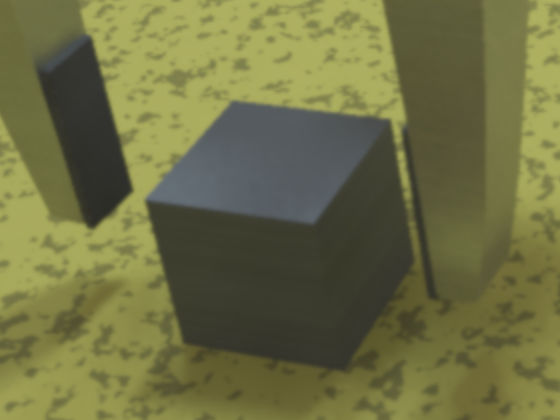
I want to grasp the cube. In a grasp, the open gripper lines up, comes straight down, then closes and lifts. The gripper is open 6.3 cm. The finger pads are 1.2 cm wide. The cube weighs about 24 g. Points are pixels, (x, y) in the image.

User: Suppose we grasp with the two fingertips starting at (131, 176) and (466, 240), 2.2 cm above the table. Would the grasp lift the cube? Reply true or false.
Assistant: true
